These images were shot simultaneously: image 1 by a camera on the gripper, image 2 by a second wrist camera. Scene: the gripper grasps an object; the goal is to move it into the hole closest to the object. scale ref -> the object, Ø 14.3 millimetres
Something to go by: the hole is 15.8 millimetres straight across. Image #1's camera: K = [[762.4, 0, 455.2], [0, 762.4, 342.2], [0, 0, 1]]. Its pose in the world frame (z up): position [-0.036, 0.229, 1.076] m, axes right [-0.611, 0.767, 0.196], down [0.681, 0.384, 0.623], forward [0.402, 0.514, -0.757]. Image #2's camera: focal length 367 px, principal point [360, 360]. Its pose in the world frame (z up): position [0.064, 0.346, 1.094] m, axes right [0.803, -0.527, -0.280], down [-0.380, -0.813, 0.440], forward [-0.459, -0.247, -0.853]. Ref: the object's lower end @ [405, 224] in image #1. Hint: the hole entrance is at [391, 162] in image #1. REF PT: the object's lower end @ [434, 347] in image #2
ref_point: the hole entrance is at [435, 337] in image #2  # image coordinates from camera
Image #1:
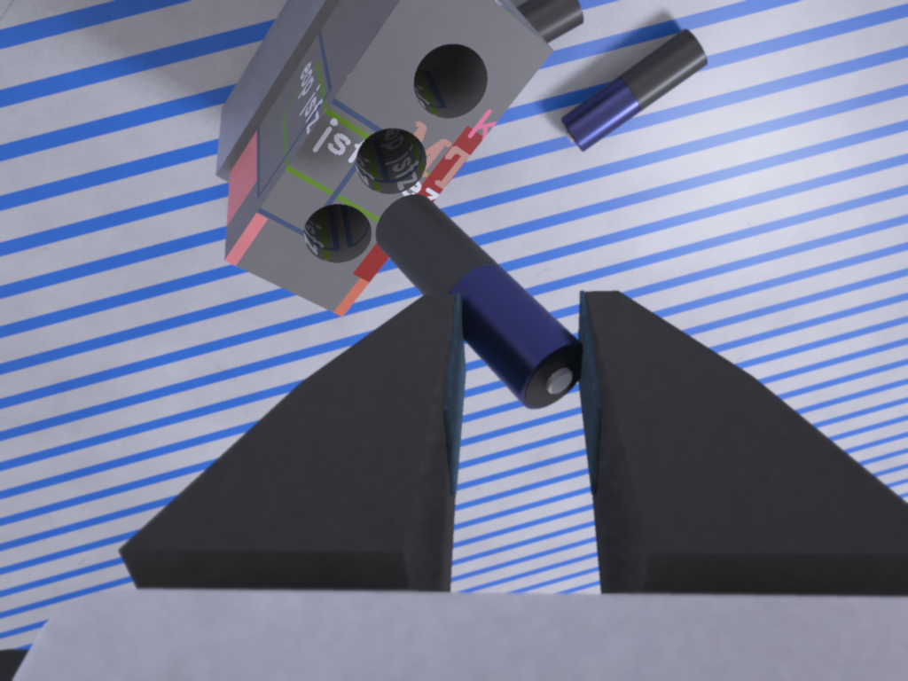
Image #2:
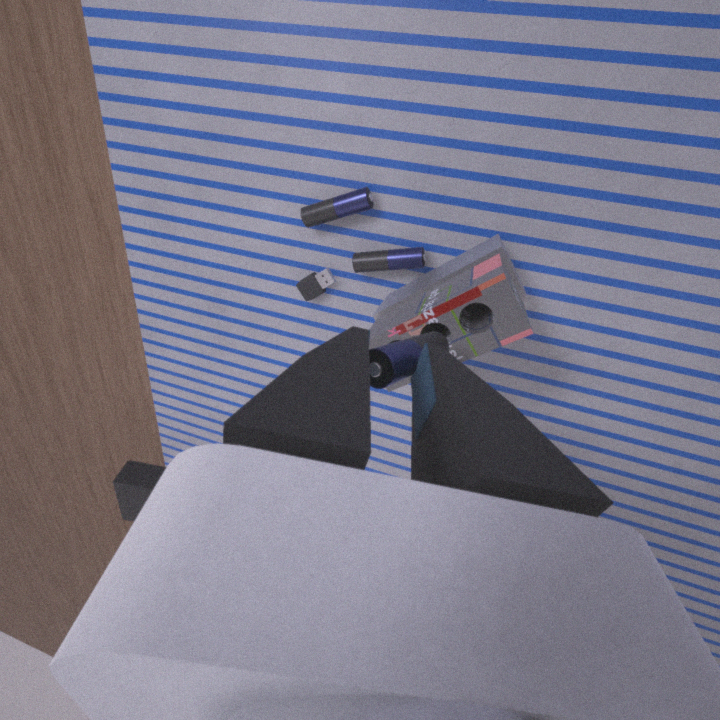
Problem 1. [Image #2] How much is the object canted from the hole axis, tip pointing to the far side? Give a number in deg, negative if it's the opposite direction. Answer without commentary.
10
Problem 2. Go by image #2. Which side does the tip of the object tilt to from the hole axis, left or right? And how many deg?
Right, 20°
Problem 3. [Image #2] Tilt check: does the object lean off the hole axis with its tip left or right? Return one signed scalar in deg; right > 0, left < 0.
20
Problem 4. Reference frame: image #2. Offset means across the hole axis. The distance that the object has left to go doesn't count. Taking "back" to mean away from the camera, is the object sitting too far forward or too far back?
too far forward
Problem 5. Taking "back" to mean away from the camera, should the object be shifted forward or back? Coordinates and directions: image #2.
back
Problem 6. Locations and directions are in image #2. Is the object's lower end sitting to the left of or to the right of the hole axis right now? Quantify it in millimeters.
Right, 0.8 mm
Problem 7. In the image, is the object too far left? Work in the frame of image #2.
No
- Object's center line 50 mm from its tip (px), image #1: [556, 378]
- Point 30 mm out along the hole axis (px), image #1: [412, 231]
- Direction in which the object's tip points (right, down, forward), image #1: [-0.54, -0.61, 0.58]
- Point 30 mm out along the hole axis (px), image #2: [428, 363]
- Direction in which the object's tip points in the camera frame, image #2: [0.57, -0.18, 0.80]
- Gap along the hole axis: 20.4 mm
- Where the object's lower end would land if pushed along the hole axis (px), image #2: [438, 330]
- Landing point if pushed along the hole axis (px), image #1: [392, 178]
